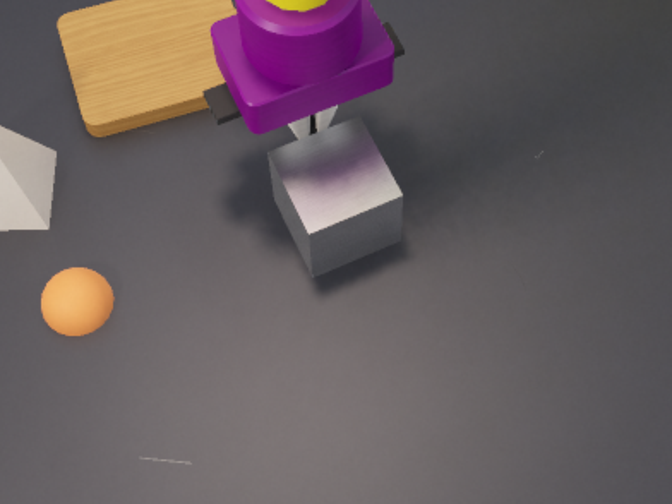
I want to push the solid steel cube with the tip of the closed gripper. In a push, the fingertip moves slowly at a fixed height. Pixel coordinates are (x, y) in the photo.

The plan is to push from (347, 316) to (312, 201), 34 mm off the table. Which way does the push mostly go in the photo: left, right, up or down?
up

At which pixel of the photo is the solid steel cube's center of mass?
(336, 197)

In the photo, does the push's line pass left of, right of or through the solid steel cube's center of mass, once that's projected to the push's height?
Left of it

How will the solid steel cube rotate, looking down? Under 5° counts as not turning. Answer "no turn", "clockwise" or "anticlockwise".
clockwise
